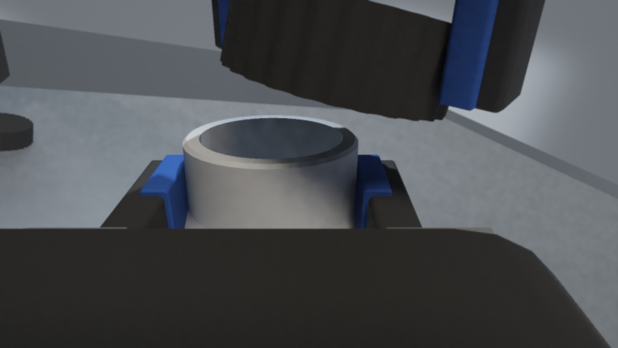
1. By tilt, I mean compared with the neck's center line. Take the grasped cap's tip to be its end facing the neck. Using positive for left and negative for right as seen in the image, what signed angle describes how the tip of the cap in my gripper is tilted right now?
12°

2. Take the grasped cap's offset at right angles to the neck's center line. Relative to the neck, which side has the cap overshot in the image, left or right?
Right

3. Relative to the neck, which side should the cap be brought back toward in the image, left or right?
Left

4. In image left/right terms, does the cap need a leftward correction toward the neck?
Yes

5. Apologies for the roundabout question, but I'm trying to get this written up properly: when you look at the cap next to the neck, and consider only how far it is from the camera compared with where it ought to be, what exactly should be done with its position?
Move it farther from the camera
